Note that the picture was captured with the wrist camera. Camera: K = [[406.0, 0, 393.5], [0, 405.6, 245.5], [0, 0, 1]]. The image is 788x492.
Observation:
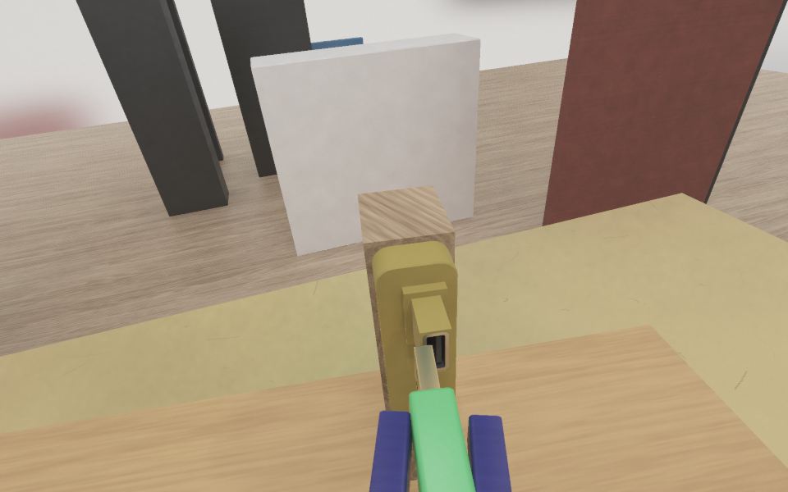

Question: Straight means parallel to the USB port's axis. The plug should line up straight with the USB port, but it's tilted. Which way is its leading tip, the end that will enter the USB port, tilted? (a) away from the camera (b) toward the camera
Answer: b
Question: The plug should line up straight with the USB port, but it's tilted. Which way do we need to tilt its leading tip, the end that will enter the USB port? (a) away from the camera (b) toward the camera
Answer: a
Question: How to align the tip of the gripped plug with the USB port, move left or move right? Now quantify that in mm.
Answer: right, 4 mm
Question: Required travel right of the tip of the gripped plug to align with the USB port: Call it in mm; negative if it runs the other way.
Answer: 4
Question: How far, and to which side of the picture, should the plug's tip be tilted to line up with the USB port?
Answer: 4° to the left
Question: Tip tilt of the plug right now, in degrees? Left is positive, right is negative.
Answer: -4°
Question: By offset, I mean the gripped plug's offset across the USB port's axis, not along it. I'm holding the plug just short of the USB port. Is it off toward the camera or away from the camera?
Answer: It's off toward the camera.
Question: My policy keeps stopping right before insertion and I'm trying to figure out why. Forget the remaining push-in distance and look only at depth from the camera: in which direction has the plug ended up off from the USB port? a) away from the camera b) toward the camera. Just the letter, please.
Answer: b
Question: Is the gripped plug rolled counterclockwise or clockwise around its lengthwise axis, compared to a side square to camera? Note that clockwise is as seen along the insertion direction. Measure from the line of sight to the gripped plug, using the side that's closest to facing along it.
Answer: clockwise
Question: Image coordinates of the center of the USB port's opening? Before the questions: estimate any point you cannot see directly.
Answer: (436, 352)
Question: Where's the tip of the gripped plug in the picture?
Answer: (422, 358)
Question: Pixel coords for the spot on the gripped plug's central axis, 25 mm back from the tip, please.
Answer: (440, 465)
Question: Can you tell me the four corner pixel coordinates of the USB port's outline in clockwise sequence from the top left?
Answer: (426, 337), (445, 334), (445, 367), (427, 369)
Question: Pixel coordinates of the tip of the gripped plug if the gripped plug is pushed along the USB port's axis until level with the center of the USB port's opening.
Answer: (421, 351)
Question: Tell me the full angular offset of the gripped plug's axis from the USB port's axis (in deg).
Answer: 10°
